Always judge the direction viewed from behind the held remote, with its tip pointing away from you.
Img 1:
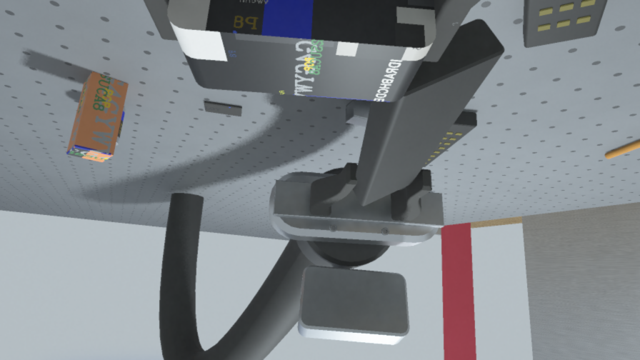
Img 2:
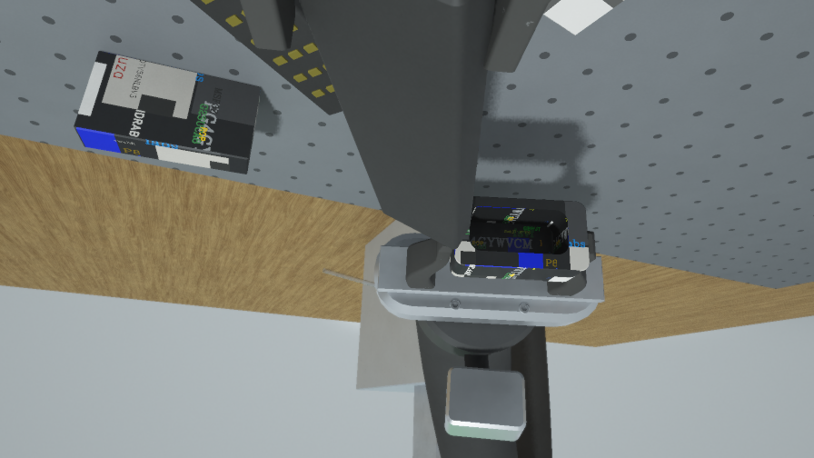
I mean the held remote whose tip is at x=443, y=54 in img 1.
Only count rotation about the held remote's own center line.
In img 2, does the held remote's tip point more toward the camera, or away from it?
Away

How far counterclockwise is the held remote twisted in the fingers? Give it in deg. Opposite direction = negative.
-27
